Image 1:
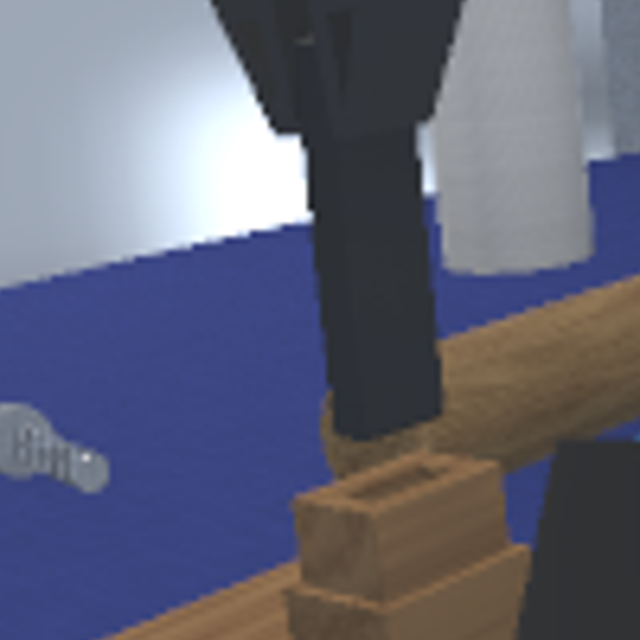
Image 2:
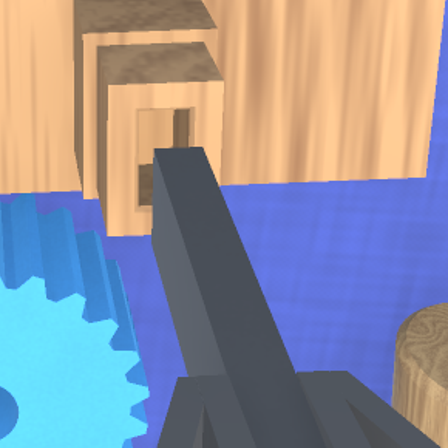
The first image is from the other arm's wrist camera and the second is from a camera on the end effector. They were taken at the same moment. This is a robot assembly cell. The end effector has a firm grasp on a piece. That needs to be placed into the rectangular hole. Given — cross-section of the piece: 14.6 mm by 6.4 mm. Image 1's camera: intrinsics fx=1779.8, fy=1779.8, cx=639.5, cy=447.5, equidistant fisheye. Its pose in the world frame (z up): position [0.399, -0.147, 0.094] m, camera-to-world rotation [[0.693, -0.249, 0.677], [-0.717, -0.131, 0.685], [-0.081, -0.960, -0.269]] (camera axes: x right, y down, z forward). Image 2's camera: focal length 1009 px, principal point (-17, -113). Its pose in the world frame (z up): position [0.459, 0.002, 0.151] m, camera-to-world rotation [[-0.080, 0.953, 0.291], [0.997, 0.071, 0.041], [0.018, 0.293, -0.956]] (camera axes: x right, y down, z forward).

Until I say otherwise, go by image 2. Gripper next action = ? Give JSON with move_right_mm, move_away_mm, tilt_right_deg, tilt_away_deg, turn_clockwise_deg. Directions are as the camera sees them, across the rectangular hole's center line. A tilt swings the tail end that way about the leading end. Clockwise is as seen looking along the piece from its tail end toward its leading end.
{"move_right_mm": 0.0, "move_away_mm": -0.2, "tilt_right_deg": 0, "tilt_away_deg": -1, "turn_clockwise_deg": 0}
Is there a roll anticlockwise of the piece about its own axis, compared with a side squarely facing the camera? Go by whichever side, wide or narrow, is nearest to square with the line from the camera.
No
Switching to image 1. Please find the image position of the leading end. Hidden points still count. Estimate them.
(391, 428)
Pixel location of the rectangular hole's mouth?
(396, 481)
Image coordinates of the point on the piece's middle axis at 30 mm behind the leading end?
(367, 203)
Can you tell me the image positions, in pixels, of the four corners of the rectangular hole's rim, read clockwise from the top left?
(337, 493), (418, 462), (454, 468), (374, 500)
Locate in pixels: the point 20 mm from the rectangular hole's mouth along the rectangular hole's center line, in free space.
(379, 334)
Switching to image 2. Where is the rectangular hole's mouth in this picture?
(164, 160)
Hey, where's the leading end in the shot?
(175, 191)
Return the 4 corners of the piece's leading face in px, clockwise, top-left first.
(159, 150), (193, 149), (190, 231), (157, 233)
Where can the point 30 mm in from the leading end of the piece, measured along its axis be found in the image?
(232, 362)
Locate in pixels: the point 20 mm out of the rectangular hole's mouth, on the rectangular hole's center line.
(195, 252)
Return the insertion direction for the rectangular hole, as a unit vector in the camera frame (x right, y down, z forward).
[-0.02, -0.29, 0.96]
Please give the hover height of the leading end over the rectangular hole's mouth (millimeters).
7.1 mm
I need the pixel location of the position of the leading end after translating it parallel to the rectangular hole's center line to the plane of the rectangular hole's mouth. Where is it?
(164, 162)
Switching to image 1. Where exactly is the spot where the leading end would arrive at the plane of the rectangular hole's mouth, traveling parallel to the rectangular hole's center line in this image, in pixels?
(397, 480)
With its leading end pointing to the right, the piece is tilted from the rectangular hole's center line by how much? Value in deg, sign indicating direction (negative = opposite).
-0.5
